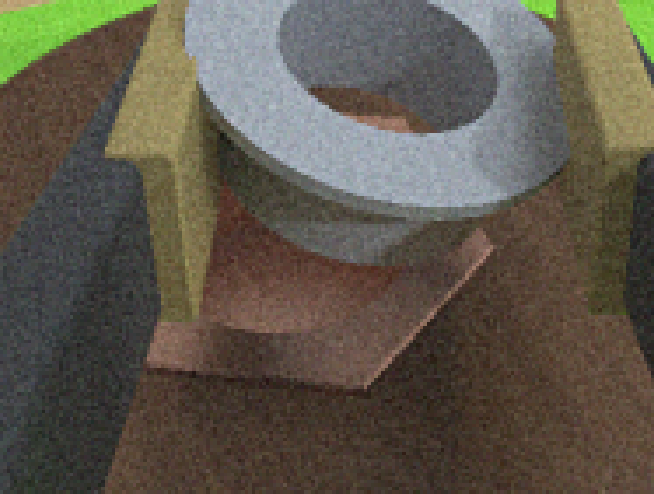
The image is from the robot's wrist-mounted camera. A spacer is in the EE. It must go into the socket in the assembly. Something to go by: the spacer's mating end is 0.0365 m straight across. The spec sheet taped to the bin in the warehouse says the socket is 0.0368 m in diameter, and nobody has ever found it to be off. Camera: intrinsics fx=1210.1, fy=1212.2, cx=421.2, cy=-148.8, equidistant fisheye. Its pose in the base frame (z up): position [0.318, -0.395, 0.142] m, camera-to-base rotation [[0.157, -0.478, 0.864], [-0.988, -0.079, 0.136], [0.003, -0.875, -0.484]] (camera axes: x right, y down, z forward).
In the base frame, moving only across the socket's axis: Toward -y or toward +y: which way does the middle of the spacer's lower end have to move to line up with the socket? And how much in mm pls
11.2 mm +y
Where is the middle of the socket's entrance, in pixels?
x=280, y=229
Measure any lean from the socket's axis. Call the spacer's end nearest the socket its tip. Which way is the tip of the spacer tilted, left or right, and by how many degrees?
Left, 15 degrees
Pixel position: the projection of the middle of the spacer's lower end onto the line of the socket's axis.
x=271, y=141
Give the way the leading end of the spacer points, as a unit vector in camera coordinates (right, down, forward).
[-0.27, 0.85, 0.46]
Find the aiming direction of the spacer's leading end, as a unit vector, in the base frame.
[-0.05, 0.26, -0.96]
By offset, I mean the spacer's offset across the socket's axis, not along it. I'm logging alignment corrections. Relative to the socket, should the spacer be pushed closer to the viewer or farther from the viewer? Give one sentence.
It should be pushed farther from the viewer.
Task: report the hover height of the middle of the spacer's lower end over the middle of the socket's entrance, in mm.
16.8
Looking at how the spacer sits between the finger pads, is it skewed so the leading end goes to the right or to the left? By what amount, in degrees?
15° left
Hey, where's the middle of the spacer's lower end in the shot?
x=355, y=156
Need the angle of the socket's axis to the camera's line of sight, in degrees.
43
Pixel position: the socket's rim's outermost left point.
x=149, y=236
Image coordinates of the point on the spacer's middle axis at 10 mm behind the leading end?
x=374, y=99
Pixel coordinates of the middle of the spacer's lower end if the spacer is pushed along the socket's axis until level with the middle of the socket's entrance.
x=359, y=245
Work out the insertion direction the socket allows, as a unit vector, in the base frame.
[0.00, 0.00, -1.00]
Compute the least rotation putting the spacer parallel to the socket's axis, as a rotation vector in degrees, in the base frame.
[-15, -3, 0]
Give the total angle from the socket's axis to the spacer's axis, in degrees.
15
